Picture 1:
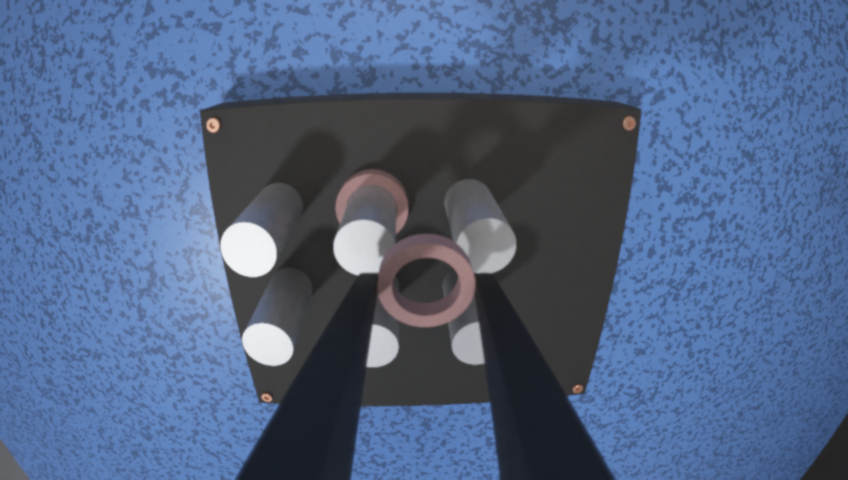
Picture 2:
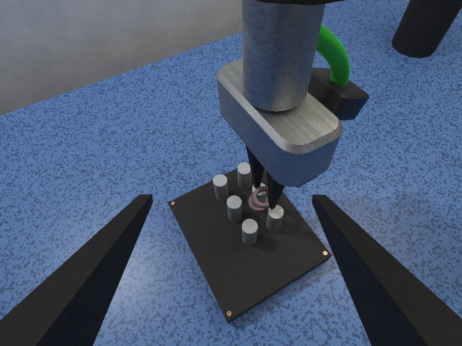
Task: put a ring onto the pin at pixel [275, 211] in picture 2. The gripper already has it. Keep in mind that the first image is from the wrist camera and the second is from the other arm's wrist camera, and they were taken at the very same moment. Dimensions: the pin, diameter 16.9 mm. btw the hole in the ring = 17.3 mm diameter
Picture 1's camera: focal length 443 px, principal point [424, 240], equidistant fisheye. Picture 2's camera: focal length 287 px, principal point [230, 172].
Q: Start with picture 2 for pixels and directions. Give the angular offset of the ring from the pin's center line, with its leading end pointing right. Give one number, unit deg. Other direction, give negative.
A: 1

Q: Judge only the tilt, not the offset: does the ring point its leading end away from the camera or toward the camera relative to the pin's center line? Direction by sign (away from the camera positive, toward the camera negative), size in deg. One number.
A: 1

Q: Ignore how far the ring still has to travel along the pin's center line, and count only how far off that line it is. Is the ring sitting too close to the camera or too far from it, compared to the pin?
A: Too far

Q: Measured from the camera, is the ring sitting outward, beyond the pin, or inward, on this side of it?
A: Outward
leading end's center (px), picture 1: [425, 275]
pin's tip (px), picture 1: [486, 246]
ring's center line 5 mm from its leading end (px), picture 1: [426, 285]
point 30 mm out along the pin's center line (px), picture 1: [509, 305]
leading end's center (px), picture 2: [264, 198]
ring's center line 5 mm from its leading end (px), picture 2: [264, 196]
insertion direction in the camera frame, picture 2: [0.04, 0.55, 0.84]
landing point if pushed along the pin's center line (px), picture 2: [263, 201]
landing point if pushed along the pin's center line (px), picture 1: [424, 262]
